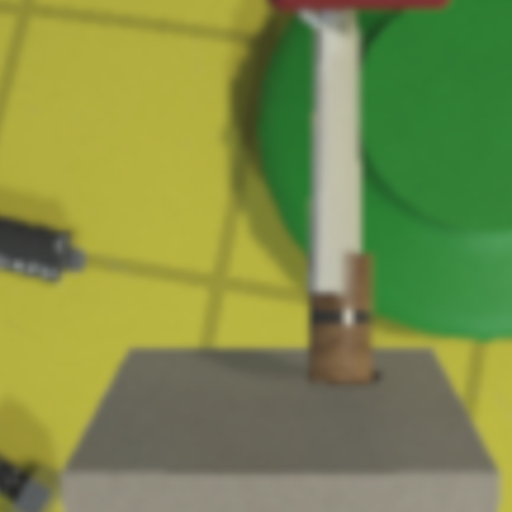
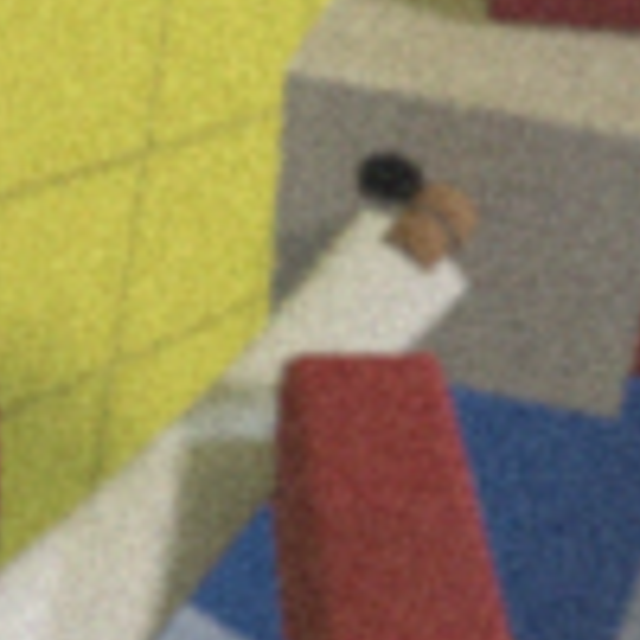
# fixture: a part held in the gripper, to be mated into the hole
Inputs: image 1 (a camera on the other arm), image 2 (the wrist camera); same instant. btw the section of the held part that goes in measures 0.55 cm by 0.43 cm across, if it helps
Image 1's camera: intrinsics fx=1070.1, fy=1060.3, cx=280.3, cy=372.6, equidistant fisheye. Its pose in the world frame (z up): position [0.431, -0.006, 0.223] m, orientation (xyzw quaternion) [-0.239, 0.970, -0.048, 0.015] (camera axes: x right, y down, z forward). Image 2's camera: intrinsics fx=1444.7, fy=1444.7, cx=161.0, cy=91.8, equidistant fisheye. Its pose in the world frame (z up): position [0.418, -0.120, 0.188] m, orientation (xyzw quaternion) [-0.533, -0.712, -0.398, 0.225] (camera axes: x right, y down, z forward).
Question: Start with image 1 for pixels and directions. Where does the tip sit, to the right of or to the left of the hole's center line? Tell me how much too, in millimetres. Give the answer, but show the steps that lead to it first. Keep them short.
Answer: Tip at (335, 381), hole at (344, 375)
Gap along the axis ≈ 0.9 mm
Pushed straight in, it lands at (335, 393)
Its miss has a component of 9.2 px to the left
Scale that way ≈ 12.79 px/mm
Offset = 9.2 / 12.79 = 0.7 mm
=> left, 0.7 mm
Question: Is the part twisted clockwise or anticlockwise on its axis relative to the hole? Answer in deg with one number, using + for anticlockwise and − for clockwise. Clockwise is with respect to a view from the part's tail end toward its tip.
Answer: -20
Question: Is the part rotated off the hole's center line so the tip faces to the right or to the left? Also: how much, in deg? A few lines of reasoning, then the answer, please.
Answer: Tip at (335, 381)
20 mm back along its center line: (336, 121)
If it were straight, that would be at (338, 116)
The difference has a component of 1.9 px to the left
At about 13.49 px/mm, that's 1.9 / 13.49 = 0.1 mm
Its tail end leans asin(0.1 / 20) = 0° that way
=> 0 degrees
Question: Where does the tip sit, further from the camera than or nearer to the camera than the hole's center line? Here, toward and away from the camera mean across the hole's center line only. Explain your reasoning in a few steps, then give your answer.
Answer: Image 1: tip at (335, 381), hole at (344, 375)
Image 2: tip at (446, 212), hole at (389, 184)
Let g be the gap along the axis, d the offset away from image 1's camera, and s the offset to the right in image 1
s ≈ -0.7 mm
In image 1 it looks -0.5 mm out along the axis: 0.96 g + 0.27 d = -0.5
In image 2 it looks 5.1 mm across the axis (right is positive): -0.98 d - 0.2 s = 5.1
Solving: g = 0.9 mm, d = -5.1 mm
=> nearer
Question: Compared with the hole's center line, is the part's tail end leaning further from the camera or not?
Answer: yes
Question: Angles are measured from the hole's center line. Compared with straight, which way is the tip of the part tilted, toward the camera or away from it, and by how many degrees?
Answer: Toward the camera, 13°
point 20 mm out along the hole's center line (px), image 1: (348, 126)
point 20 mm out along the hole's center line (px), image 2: (326, 323)
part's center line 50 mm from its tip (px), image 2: (78, 608)
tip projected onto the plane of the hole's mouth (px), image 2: (448, 206)
